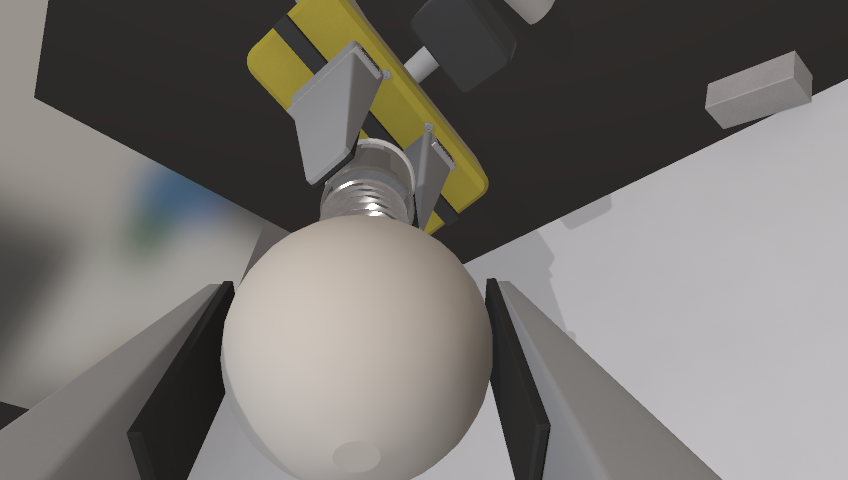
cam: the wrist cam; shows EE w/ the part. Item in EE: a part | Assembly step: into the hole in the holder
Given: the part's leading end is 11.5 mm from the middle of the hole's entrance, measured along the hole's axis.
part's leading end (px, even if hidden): (365, 217)
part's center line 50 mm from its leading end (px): (361, 323)
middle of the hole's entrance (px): (367, 211)
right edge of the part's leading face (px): (404, 221)
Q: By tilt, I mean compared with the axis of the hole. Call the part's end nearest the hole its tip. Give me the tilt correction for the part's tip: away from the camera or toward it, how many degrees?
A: Away from the camera, 3°
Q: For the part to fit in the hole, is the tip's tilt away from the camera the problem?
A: No
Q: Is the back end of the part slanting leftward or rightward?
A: It slants rightward.
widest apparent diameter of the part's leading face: 80 px
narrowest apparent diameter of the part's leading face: 71 px
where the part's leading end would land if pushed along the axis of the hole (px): (367, 202)
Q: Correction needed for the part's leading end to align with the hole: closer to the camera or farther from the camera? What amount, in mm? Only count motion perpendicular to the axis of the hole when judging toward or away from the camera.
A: farther, 3.1 mm
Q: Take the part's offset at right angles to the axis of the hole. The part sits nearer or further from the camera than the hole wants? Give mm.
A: Nearer, 3.1 mm.
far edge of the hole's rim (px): (363, 250)
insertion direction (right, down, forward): [-0.04, -0.44, 0.90]
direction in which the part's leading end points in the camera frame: [-0.07, -0.49, 0.87]
